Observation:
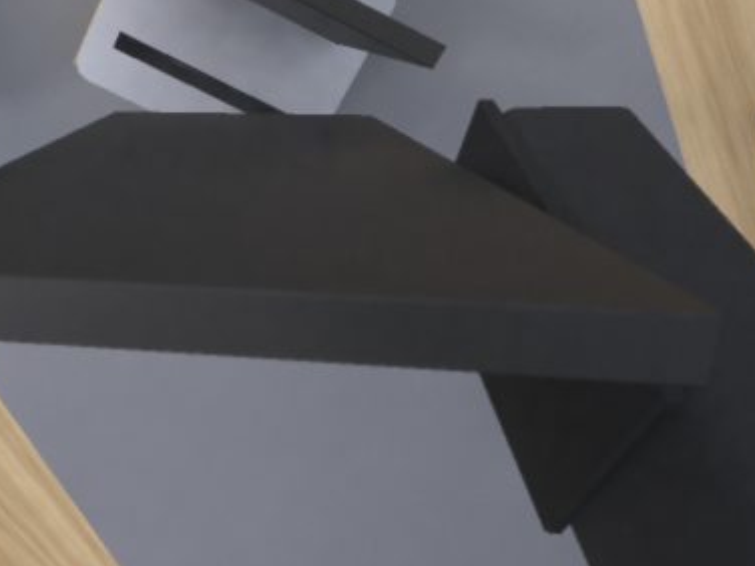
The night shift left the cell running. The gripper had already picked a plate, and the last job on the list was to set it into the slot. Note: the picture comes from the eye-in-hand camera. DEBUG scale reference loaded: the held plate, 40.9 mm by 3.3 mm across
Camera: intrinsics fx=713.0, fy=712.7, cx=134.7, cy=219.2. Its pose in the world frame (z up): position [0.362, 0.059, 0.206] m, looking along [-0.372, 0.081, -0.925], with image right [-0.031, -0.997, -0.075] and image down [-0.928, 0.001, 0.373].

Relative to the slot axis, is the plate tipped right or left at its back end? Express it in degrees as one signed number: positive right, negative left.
-7
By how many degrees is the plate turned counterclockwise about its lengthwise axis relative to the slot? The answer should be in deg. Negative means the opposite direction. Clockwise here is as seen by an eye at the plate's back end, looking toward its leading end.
26
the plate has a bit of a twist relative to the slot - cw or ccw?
ccw
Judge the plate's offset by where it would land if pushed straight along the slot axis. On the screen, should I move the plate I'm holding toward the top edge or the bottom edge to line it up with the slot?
top
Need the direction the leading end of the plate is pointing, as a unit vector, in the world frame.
[-0.15, -0.08, -0.99]
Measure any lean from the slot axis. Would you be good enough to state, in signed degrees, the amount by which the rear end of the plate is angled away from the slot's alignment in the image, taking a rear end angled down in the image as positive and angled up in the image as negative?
-4°
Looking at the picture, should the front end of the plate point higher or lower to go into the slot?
higher
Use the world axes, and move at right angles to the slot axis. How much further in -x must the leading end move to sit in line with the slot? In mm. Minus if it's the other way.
-3
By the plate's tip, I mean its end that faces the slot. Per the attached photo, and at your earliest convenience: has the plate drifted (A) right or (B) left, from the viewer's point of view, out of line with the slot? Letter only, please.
A
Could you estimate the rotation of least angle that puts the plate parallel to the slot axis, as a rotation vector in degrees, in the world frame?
[7, -4, -1]
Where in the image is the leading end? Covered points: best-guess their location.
(239, 123)
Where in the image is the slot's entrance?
(206, 83)
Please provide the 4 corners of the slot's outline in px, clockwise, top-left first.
(120, 30), (298, 119), (289, 134), (112, 47)
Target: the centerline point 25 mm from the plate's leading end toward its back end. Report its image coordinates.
(236, 142)
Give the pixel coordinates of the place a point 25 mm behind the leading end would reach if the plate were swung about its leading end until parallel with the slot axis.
(259, 155)
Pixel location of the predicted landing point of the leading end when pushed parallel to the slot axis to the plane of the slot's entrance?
(222, 96)
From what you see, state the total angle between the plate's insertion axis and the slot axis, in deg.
8°
